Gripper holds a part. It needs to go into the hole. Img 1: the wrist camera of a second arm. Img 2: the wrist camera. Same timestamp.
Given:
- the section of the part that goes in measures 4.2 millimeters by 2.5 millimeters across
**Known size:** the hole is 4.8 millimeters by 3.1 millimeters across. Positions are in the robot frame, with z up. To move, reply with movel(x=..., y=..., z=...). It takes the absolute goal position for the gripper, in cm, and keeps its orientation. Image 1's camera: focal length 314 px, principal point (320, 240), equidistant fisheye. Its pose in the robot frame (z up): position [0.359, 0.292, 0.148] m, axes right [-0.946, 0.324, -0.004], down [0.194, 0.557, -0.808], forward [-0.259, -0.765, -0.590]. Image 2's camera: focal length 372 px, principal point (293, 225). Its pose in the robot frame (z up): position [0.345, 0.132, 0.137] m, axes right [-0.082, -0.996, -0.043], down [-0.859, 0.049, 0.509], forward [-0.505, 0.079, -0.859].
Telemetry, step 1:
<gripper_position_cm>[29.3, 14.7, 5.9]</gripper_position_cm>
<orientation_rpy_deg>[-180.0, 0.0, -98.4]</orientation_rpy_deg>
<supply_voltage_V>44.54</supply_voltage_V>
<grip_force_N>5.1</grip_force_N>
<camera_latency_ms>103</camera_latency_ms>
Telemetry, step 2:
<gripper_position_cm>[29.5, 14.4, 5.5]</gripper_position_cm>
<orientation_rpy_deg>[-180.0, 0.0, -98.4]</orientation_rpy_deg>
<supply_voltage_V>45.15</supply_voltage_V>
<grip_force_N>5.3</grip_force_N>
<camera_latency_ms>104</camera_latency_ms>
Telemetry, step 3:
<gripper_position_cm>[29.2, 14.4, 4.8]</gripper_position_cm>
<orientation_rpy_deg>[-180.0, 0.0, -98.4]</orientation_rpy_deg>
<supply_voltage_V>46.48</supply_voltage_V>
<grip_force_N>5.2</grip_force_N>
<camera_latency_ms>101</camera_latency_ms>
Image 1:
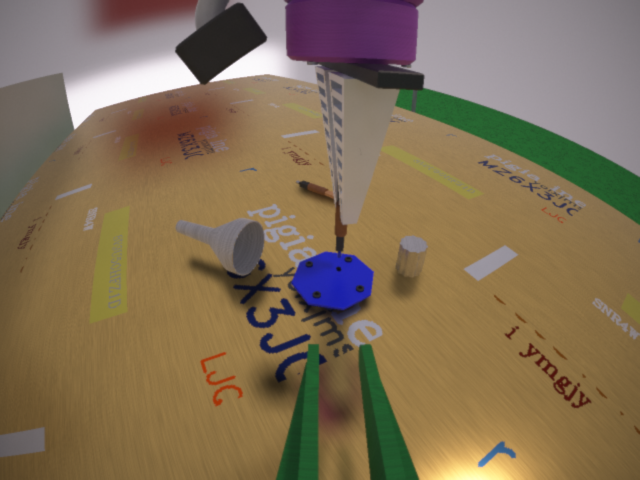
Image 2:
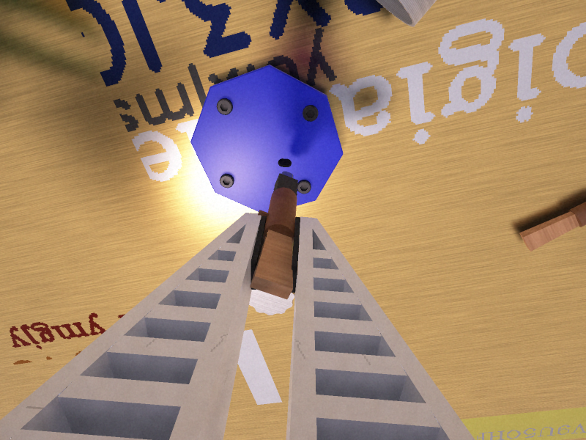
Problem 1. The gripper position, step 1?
[29.3, 14.7, 5.9]

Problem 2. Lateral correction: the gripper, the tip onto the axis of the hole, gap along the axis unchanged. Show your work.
Now at [29.2, 14.4, 4.8]
Move by [0.1, 0.2, 0.0]
x: 29.2 + 0.1 = 29.3
y: 14.4 + 0.2 = 14.6
z: 4.8 + 0.0 = 4.8
=> movel(x=29.3, y=14.6, z=4.8)

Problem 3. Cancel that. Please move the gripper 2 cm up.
movel(x=29.2, y=14.4, z=6.8)
